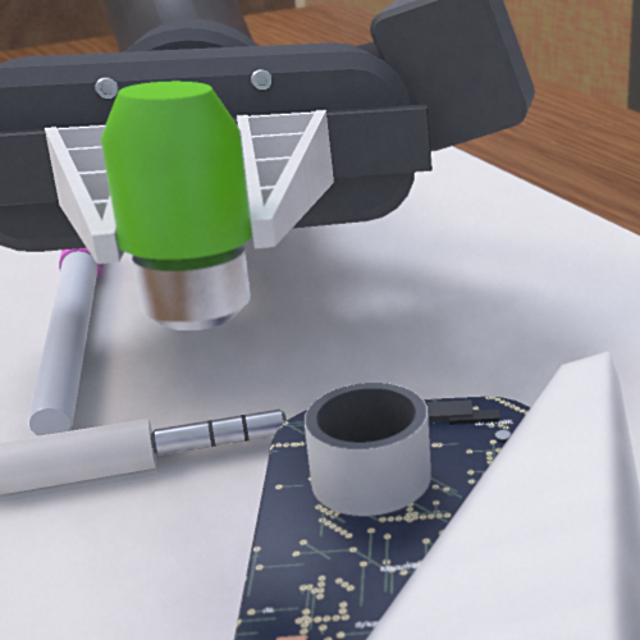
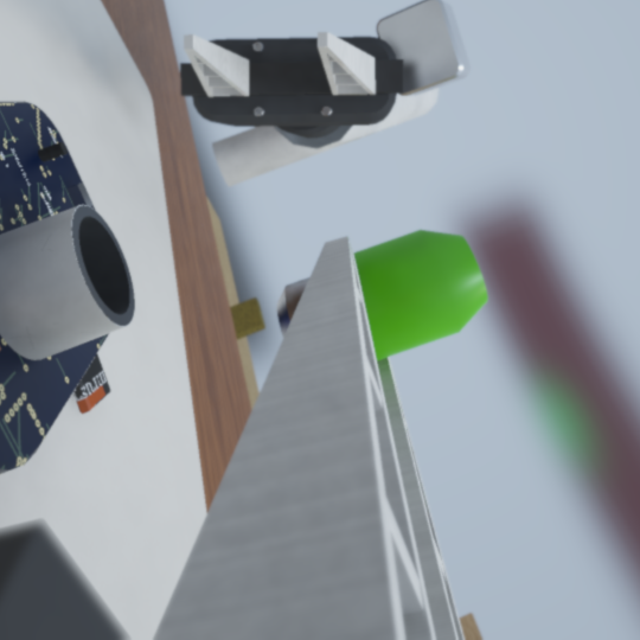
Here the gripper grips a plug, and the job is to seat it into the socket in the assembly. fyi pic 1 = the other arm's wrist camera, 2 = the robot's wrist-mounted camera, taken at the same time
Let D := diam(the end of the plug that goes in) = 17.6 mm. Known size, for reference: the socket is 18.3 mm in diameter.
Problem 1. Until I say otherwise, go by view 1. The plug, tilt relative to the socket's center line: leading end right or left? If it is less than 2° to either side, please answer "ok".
ok

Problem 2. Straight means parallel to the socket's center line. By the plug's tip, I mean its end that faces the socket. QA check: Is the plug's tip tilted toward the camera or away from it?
The tip is tilted 5.9° toward the camera.

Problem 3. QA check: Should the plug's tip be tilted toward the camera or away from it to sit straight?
The tip should be tilted 5.9° away from the camera.

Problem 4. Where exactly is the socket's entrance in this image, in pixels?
(366, 414)

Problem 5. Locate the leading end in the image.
(198, 316)

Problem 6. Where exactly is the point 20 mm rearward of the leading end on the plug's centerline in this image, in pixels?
(181, 202)

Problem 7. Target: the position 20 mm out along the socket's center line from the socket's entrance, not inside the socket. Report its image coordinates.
(358, 321)

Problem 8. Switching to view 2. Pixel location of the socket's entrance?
(105, 264)

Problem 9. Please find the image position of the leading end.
(287, 332)

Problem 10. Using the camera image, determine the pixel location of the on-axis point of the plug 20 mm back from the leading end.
(384, 298)

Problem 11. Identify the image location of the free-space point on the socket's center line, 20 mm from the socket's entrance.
(213, 224)

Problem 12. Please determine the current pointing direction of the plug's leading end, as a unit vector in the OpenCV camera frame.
[-0.94, 0.33, 0.03]

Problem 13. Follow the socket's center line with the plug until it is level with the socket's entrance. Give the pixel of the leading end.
(167, 380)

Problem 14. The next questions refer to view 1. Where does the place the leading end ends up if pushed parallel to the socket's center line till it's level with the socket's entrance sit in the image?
(218, 435)
